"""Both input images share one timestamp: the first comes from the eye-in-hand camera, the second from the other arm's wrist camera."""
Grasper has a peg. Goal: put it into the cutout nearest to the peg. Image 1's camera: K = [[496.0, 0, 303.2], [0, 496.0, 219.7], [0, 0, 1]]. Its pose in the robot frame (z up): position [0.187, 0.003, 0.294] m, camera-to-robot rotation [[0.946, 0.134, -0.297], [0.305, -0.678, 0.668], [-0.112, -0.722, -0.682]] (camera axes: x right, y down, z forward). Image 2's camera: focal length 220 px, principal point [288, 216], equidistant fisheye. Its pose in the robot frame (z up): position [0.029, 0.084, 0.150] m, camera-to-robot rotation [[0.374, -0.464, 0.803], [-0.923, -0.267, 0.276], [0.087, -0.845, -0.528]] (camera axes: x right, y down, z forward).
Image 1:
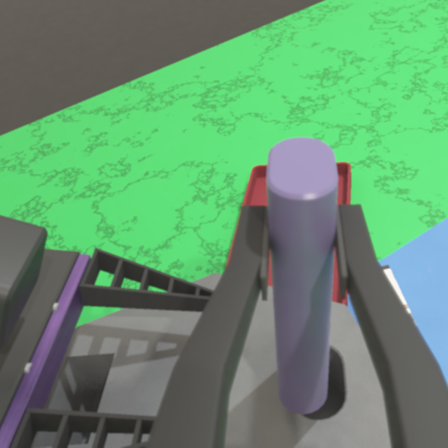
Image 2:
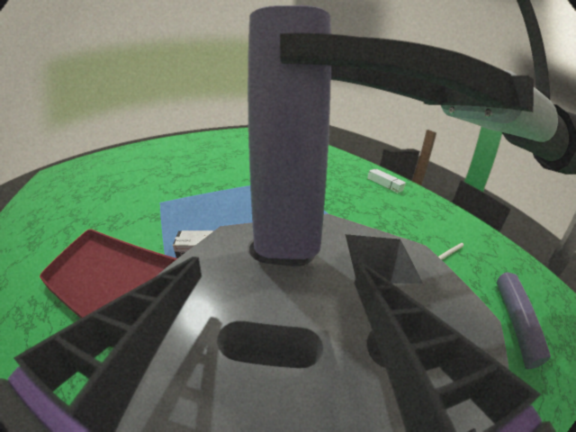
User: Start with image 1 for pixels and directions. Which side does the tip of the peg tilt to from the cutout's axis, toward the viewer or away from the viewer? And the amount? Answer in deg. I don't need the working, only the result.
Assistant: Toward, 3.7°
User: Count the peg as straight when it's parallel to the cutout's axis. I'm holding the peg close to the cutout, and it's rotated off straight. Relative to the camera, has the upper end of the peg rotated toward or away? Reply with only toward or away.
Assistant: away
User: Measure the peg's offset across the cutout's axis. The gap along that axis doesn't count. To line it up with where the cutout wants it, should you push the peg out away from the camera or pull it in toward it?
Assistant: Push out
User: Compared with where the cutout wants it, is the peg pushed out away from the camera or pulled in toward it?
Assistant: Pulled in
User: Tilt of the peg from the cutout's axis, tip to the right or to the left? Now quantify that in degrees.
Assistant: Left, 7.1°
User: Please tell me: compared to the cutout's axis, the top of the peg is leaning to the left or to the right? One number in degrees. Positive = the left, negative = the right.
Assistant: -7.1
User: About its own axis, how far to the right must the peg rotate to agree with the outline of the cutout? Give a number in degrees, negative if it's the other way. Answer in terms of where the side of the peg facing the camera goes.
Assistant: -0.5
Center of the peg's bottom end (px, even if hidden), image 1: [302, 379]
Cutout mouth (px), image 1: [318, 379]
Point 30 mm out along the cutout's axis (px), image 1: [312, 348]
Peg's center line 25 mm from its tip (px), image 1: [302, 348]
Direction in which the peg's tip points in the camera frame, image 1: [0.00, 0.78, 0.62]
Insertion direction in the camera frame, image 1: [0.11, 0.72, 0.68]
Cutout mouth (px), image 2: [281, 249]
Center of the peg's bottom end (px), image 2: [287, 248]
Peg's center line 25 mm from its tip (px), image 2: [287, 208]
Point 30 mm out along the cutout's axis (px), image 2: [285, 208]
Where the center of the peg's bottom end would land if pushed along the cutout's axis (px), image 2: [286, 257]
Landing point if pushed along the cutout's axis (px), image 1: [304, 387]
